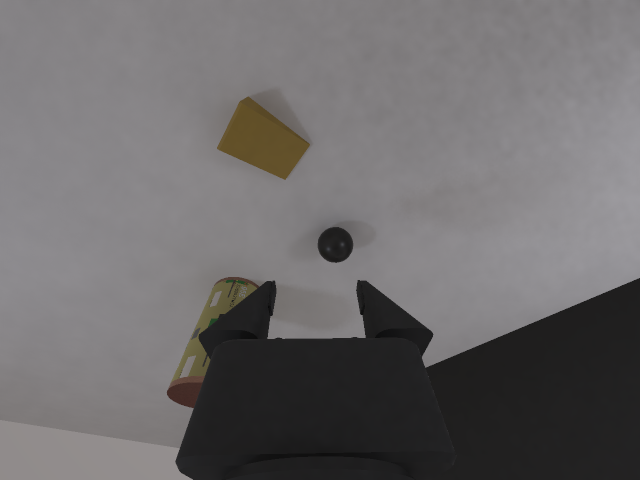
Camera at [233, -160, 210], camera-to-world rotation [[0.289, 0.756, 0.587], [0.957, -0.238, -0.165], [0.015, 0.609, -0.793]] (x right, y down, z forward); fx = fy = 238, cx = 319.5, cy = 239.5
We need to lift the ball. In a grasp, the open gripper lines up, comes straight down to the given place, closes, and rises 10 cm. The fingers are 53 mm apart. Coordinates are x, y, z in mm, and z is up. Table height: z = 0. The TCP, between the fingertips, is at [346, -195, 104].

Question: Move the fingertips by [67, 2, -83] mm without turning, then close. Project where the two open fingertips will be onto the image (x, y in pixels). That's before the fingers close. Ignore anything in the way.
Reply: [311, 266] and [360, 266]

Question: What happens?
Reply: The fingers miss it, and close on air.

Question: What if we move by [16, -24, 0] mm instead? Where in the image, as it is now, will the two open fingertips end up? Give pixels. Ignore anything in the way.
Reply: [252, 306] and [327, 306]

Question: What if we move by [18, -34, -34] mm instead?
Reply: [252, 277] and [315, 276]
